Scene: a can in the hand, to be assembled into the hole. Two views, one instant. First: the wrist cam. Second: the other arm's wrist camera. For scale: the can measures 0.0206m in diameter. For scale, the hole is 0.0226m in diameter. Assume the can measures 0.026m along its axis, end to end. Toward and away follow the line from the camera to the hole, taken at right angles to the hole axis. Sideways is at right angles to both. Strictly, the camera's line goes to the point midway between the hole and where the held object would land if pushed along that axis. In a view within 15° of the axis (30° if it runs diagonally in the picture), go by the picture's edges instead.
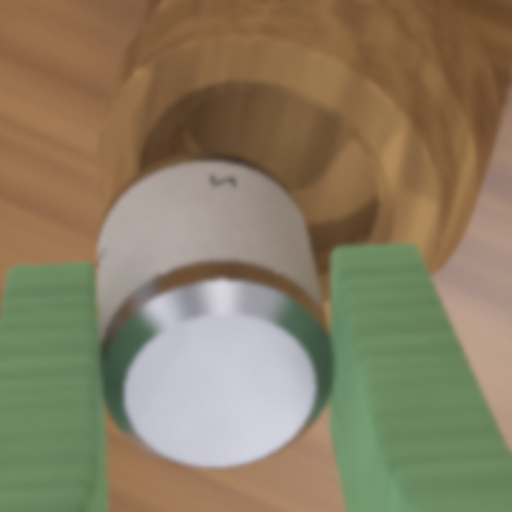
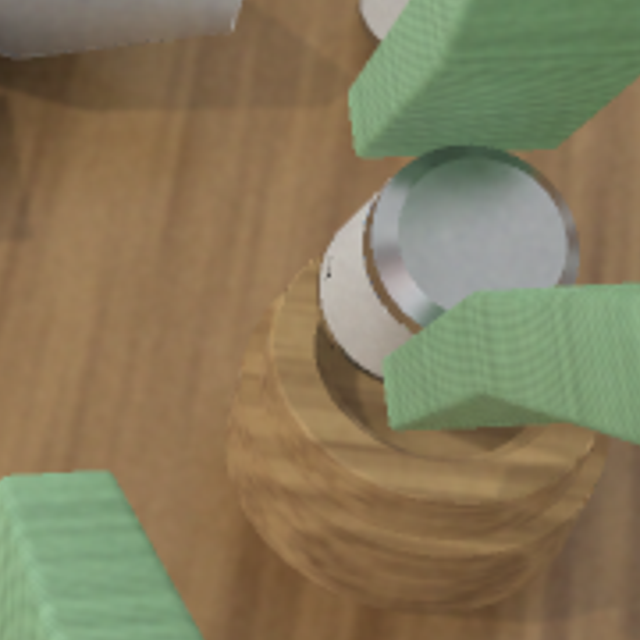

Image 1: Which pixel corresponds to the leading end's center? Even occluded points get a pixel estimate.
(201, 231)
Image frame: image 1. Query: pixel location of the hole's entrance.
(264, 197)
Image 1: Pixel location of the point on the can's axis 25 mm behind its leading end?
(219, 387)
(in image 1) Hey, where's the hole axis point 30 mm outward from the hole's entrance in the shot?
(166, 382)
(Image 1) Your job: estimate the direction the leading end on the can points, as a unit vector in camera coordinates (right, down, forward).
[-0.08, -0.47, 0.88]
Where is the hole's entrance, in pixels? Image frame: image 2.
(438, 359)
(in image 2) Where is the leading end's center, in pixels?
(405, 300)
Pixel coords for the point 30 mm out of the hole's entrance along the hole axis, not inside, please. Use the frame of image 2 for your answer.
(504, 188)
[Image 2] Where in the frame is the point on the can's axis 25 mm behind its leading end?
(479, 240)
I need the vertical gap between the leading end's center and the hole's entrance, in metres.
0.003 m
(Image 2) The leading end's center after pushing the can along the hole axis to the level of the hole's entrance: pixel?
(399, 317)
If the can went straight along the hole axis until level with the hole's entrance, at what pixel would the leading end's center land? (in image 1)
(210, 213)
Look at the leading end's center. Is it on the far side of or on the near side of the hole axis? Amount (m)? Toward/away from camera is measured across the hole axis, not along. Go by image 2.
far side, 0.004 m
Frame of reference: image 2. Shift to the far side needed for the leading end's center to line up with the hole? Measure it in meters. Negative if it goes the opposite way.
-0.004
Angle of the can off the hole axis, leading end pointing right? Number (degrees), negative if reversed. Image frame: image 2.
-11
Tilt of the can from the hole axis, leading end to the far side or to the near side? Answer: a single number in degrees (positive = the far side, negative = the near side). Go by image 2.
19
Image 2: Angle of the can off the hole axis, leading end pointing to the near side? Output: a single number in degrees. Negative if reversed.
-19
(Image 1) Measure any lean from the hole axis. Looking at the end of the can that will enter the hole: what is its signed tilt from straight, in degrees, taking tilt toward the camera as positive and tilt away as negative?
-11°
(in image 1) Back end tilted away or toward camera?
toward
